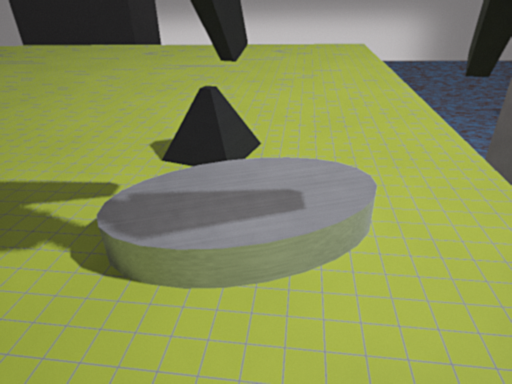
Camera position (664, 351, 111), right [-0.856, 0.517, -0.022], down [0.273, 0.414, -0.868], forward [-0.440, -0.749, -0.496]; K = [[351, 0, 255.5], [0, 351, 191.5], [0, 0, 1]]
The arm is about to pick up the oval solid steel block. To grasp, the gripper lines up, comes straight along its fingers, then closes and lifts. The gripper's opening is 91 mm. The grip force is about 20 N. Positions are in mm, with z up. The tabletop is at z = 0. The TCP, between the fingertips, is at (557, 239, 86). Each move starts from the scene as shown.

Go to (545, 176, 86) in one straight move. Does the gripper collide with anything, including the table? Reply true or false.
false

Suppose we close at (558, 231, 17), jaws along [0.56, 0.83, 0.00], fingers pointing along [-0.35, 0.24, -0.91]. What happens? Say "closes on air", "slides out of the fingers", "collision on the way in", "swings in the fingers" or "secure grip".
slides out of the fingers

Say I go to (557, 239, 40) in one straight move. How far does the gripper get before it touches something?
All the way

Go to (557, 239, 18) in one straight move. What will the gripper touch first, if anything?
The oval solid steel block

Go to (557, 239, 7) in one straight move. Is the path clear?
No
